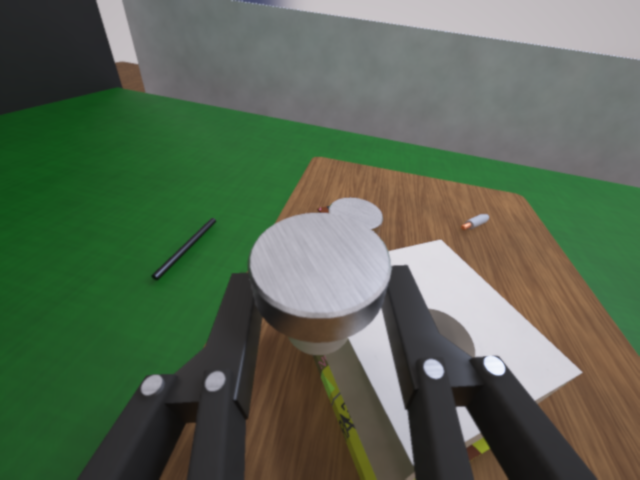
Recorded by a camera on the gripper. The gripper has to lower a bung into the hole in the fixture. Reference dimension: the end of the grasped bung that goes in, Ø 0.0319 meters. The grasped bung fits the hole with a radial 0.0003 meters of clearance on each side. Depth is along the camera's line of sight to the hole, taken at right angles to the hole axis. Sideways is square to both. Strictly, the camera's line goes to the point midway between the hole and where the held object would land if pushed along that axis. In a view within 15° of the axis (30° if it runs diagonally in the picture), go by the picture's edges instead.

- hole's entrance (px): (438, 337)
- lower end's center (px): (318, 322)
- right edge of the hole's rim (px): (475, 355)
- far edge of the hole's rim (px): (444, 312)
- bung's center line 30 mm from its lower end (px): (319, 273)
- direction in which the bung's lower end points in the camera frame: [-0.02, 0.76, 0.65]
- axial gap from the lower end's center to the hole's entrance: 13.7 mm
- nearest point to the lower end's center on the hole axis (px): (450, 320)
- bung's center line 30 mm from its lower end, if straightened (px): (327, 271)
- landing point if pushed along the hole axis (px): (315, 341)
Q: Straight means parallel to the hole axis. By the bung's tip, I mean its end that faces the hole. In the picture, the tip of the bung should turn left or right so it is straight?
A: left
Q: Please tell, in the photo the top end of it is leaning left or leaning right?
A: left
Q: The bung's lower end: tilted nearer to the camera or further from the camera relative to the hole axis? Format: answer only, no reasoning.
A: further
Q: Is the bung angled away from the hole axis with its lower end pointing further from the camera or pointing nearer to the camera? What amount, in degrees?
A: further, 4 degrees
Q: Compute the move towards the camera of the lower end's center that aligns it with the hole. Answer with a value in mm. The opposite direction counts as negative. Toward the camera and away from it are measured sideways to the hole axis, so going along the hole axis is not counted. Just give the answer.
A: -31.8
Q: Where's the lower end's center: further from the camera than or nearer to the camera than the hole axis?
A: nearer
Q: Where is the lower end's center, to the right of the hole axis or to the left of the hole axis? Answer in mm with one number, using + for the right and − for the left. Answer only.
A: -47.7
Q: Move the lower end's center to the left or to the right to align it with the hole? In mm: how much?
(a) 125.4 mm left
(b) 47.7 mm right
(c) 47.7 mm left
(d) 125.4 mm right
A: b
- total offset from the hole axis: 57.3 mm
